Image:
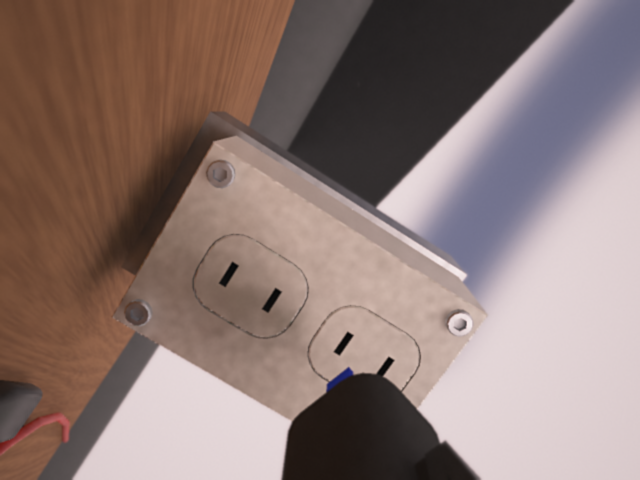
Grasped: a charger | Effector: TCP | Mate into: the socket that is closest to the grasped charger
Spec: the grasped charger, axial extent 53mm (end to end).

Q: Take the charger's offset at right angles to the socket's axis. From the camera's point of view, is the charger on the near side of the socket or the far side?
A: The near side.

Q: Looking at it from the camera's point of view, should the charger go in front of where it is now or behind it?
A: behind

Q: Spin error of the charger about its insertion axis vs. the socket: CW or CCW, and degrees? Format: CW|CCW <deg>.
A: CW 16

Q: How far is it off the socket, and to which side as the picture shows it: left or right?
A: 2.4 mm to the left
